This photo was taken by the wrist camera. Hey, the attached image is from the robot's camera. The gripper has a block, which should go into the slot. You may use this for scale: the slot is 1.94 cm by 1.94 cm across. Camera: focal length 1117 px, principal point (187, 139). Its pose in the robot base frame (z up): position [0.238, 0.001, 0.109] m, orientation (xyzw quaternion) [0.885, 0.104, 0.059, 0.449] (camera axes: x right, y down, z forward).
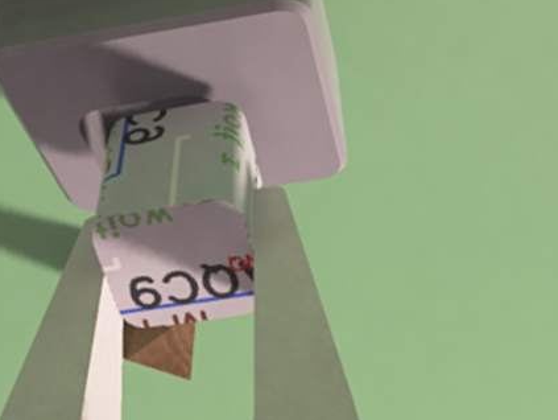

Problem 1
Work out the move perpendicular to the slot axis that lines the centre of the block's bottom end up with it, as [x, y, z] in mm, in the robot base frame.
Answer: [-3.0, -3.5, 0.0]

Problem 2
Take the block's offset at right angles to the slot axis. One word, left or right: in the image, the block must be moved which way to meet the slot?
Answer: left

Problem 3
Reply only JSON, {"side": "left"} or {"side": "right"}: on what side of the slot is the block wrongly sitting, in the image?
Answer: {"side": "right"}

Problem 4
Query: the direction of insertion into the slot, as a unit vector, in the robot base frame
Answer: [0.00, 0.00, -1.00]

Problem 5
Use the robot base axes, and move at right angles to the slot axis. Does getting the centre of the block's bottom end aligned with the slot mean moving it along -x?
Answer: yes

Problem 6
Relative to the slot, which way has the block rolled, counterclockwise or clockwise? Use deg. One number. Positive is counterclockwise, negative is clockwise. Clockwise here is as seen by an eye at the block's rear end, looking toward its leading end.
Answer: 0

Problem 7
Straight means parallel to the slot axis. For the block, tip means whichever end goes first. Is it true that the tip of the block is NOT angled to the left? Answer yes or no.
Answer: yes

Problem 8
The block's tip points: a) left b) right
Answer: b

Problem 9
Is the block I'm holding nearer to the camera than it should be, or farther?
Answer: It's nearer than it should be.

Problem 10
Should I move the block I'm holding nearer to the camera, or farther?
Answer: I should move it farther.

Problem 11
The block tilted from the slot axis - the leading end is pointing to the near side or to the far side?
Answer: far side

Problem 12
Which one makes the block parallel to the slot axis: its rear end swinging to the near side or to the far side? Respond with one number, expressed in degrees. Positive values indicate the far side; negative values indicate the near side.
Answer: 19

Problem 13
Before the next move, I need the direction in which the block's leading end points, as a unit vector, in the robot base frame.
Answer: [0.13, -0.30, -0.95]

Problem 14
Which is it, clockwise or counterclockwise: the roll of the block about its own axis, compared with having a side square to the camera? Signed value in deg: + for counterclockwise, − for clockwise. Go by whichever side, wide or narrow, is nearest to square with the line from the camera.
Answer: 17
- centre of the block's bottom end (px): (187, 164)
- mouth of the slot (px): (159, 144)
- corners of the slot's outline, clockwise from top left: (70, 114), (212, 91), (242, 173), (113, 192)
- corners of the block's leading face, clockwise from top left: (103, 120), (239, 96), (268, 205), (139, 226)
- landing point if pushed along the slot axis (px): (187, 132)
